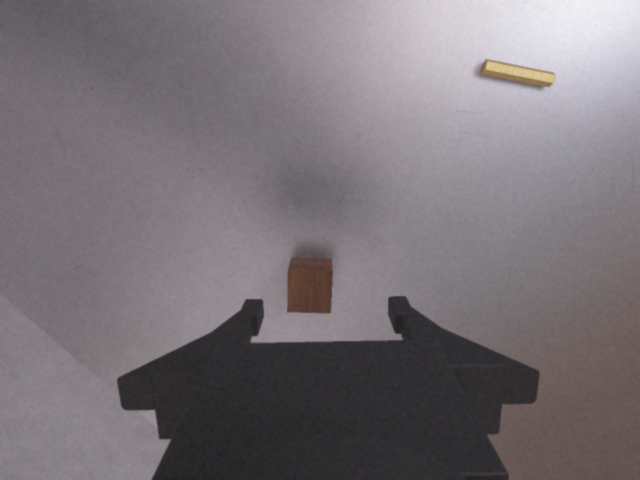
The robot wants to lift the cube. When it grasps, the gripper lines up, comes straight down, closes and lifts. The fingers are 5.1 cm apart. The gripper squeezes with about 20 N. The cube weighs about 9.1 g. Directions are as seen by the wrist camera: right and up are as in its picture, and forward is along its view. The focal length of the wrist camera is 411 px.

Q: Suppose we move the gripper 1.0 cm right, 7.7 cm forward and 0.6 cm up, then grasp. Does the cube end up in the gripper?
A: No
